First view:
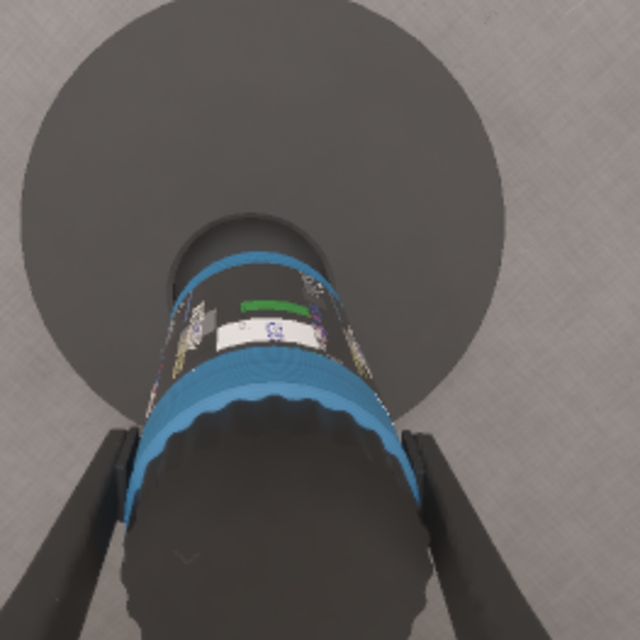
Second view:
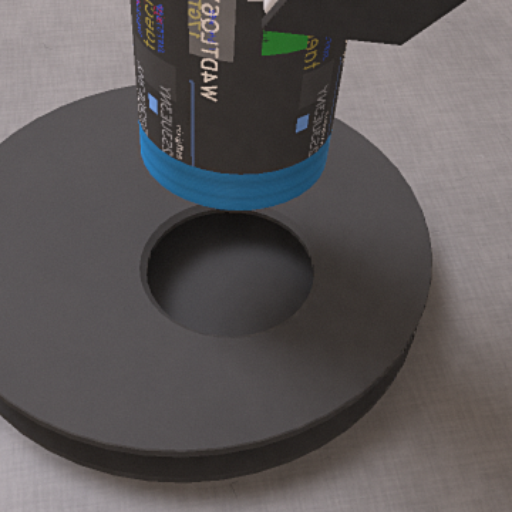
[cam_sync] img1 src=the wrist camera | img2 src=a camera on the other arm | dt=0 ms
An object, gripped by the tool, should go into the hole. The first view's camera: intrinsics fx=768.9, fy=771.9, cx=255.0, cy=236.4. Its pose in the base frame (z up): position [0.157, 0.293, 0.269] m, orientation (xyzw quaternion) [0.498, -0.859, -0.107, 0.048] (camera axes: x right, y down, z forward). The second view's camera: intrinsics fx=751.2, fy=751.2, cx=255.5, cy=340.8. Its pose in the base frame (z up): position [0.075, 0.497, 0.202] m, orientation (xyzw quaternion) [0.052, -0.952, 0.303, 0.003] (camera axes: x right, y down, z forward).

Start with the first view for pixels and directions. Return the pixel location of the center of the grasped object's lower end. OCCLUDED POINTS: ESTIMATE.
(258, 336)
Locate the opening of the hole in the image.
(251, 296)
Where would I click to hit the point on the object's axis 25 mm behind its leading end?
(261, 372)
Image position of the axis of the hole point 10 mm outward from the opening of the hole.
(250, 305)
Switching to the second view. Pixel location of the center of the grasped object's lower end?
(234, 152)
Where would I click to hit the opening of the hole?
(230, 264)
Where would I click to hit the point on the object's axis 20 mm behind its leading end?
(237, 88)
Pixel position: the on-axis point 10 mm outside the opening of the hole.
(230, 243)
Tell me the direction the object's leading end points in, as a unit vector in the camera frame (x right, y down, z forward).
[-0.06, 0.61, 0.79]
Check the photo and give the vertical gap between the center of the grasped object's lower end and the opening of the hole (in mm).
42.7
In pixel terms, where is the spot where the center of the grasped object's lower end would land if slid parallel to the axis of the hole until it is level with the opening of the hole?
(232, 256)
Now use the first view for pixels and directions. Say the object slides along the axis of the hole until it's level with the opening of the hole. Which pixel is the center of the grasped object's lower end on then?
(260, 291)
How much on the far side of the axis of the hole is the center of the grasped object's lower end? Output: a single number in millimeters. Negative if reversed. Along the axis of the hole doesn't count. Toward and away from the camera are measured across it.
-2.0
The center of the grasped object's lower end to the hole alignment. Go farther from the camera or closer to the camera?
farther
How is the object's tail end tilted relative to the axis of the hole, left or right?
right
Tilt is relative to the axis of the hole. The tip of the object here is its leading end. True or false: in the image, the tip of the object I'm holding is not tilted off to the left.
False
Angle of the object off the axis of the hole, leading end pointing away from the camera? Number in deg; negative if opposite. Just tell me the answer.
0
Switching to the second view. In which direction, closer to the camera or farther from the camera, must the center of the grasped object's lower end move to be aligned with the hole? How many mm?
3.7 mm closer
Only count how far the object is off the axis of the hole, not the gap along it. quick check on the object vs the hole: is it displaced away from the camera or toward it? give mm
away from the camera, 3.7 mm
